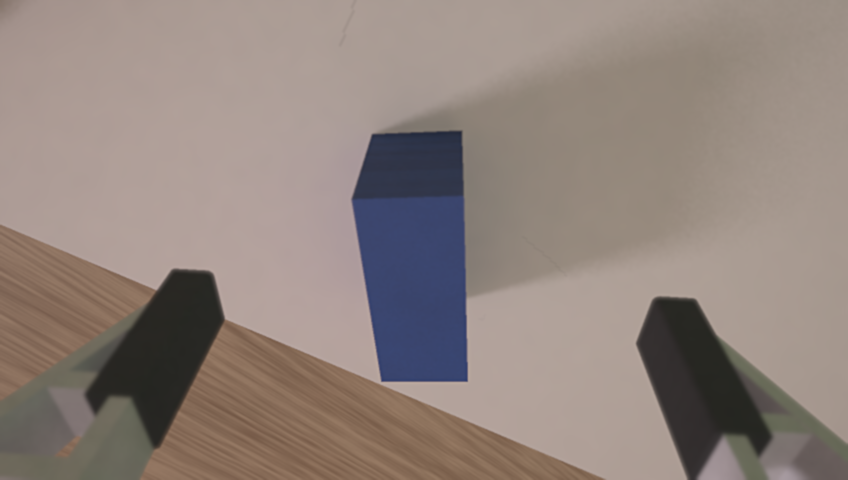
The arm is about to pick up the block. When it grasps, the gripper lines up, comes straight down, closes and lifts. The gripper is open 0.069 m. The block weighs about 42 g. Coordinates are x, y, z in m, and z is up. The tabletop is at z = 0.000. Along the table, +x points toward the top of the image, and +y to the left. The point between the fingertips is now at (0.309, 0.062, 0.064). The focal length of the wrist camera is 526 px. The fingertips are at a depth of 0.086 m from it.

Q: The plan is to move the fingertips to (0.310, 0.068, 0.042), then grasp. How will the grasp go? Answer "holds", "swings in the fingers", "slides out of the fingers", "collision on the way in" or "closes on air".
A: closes on air

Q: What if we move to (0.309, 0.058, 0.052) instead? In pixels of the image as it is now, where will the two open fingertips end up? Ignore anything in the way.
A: (266, 251) and (644, 272)

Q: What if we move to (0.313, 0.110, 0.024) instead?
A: (71, 156) and (375, 173)
